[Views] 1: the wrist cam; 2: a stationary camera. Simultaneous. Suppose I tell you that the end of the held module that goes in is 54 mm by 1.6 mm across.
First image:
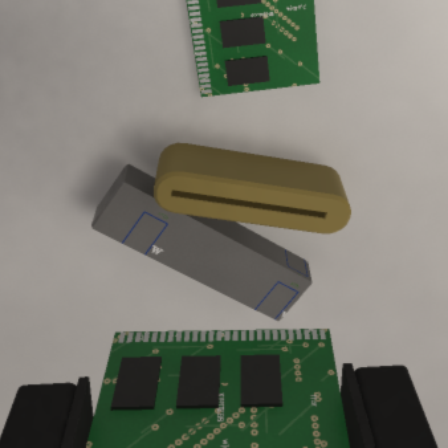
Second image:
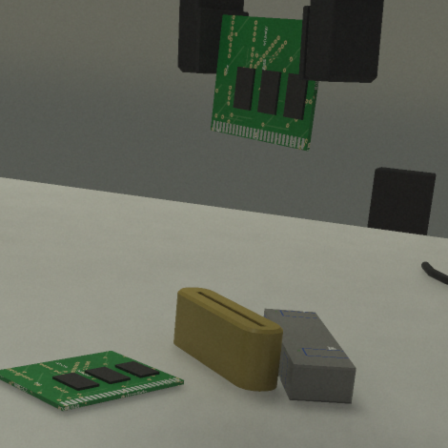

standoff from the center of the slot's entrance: 65.8 mm
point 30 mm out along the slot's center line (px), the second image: [236, 232]
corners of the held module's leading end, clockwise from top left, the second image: [211, 130], [214, 130], [307, 150], [304, 150]
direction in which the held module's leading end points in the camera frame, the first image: [-0.06, -0.42, 0.91]
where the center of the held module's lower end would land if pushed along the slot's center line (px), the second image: [239, 314]
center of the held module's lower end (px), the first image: [223, 332]
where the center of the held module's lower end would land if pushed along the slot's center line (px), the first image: [222, 198]
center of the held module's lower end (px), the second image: [257, 140]

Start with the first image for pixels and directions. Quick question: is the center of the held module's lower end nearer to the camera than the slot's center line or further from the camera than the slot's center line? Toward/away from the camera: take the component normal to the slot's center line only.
nearer

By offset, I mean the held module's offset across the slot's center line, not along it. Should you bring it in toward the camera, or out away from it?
Out away from it
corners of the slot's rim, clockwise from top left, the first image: [172, 190], [326, 213], [324, 218], [171, 196]
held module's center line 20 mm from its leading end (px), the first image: [221, 393]
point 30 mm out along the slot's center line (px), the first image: [254, 256]

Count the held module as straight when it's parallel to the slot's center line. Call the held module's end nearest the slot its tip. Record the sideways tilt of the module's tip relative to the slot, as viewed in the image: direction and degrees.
Right, 2°

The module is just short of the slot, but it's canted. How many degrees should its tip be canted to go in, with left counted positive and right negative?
+2°

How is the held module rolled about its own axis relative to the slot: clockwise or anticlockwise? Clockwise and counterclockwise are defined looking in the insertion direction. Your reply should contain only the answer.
anticlockwise

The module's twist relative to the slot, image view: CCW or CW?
CCW
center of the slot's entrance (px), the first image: [250, 204]
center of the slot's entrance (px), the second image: [229, 307]
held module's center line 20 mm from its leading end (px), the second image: [263, 83]

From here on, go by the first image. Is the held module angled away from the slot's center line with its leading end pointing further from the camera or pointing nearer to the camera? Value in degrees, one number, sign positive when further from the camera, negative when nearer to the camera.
0

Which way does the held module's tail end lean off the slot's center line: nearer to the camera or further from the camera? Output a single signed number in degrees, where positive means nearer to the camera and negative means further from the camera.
0

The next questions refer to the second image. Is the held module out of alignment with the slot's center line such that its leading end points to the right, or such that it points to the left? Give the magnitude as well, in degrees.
1° left

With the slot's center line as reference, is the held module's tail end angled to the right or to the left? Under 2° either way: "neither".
neither
